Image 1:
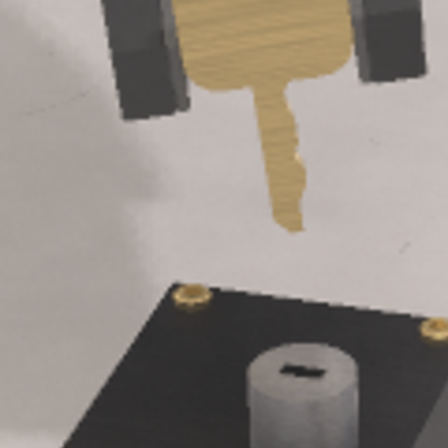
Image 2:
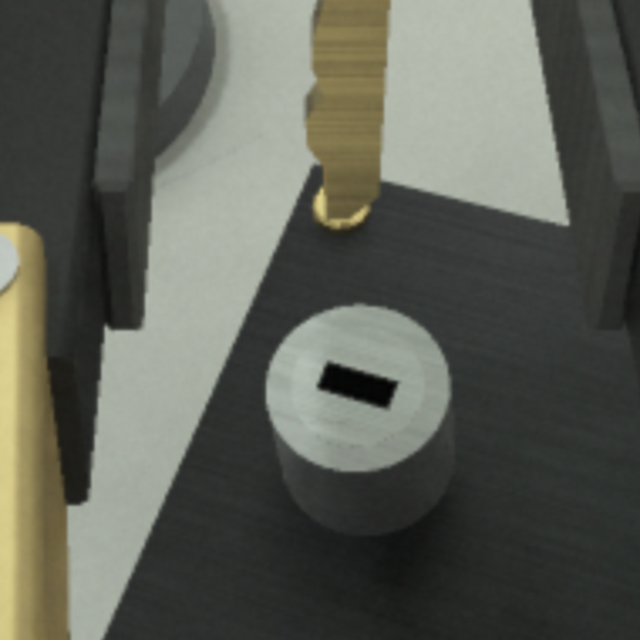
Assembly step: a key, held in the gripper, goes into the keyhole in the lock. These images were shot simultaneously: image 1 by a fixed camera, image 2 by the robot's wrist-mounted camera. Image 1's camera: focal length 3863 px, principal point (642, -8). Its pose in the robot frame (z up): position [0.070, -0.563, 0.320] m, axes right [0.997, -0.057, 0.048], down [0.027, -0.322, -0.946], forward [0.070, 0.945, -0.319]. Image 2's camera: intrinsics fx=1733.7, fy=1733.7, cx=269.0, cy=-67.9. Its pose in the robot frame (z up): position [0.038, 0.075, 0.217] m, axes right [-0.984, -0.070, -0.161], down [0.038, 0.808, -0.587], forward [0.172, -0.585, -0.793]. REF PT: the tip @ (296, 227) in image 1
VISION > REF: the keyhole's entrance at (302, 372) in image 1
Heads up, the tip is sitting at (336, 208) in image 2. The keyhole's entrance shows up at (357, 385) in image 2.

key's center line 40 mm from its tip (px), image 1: (263, 20)
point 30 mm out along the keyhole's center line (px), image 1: (298, 211)
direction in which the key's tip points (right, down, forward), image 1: [0.08, 0.82, 0.56]
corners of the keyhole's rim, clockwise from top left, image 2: (326, 361), (399, 381), (388, 410), (315, 389)
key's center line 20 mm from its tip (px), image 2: (342, 33)
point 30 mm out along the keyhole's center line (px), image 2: (330, 203)
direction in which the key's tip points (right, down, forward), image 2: [0.00, 0.78, 0.63]
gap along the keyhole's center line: 27.7 mm
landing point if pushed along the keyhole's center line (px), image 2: (361, 374)
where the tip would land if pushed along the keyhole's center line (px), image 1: (300, 375)

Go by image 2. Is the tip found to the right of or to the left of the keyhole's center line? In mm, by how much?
right, 0.5 mm

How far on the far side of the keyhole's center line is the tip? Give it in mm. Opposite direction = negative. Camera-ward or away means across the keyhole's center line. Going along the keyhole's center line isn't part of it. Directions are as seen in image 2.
1.1

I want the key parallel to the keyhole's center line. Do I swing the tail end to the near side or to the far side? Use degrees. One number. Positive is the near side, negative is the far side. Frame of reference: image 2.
6

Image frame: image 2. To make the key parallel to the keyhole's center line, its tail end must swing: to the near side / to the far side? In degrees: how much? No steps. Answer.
near side, 6°

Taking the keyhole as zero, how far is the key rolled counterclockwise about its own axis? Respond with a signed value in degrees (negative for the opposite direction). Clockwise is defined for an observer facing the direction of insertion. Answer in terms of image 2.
22

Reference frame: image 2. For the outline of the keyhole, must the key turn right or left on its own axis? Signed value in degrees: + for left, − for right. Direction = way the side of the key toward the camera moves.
22

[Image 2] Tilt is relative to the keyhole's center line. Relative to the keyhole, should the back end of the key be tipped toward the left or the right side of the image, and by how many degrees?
Toward the left side, 7 degrees

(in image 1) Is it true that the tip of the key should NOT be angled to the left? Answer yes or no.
no

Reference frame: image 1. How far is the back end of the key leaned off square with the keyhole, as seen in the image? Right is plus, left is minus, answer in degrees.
-6°
